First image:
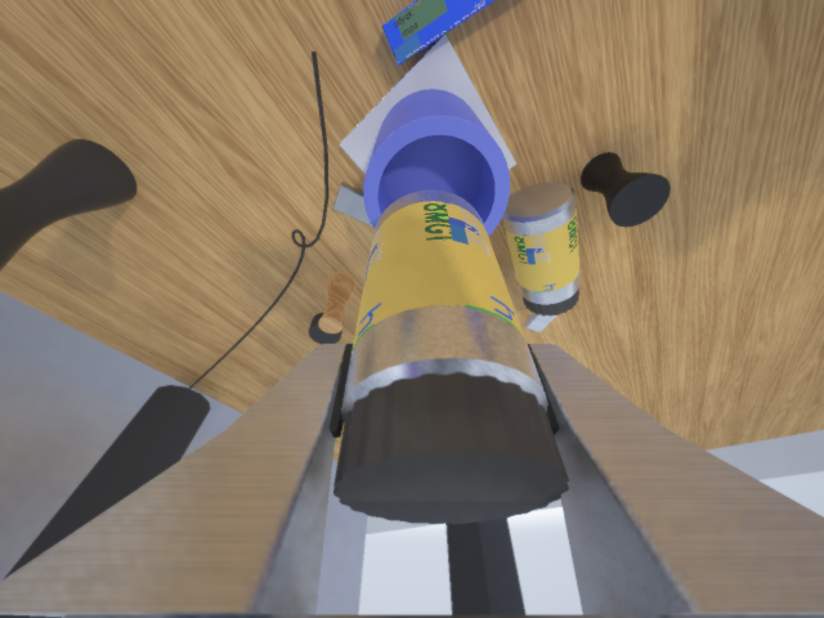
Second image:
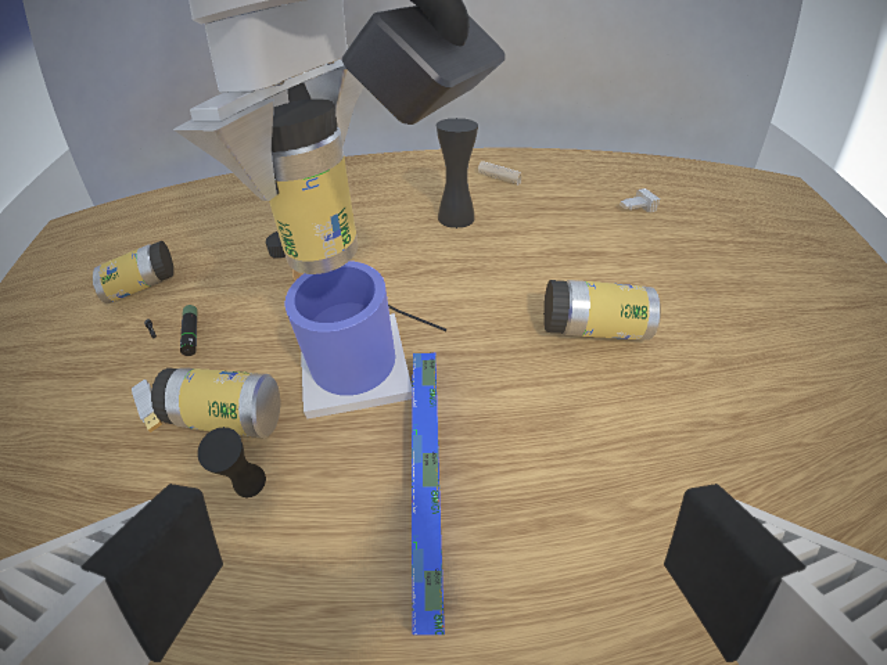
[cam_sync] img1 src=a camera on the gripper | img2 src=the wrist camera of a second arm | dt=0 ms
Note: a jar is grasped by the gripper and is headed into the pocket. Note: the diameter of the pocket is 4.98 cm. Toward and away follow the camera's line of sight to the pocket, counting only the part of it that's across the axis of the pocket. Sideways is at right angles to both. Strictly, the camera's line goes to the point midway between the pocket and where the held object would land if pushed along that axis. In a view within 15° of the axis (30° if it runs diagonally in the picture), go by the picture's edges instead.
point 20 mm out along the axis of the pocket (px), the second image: [327, 266]
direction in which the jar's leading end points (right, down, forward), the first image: [0.00, -0.68, 0.73]
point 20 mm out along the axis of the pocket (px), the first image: [439, 222]
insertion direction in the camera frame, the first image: [0.00, -0.68, 0.73]
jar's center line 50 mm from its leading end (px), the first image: [436, 343]
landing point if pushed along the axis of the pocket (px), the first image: [426, 212]
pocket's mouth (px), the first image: [436, 200]
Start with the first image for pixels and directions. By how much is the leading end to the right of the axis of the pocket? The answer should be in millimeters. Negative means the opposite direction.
-4.8
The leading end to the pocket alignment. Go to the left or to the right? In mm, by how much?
right, 4.8 mm
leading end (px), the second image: [322, 253]
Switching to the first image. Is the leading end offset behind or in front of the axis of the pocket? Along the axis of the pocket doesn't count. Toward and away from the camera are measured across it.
behind
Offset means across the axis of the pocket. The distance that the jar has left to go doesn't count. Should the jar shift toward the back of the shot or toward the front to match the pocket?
Toward the front
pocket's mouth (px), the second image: [334, 292]
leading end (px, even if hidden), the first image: [428, 242]
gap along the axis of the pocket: 25.5 mm
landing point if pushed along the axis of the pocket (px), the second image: [330, 286]
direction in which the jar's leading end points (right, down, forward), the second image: [0.01, 0.67, 0.74]
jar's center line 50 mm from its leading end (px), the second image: [305, 175]
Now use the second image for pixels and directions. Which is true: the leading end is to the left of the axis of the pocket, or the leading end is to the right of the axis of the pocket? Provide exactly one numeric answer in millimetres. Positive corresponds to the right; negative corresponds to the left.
-1.1
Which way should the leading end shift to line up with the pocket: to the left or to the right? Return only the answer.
right
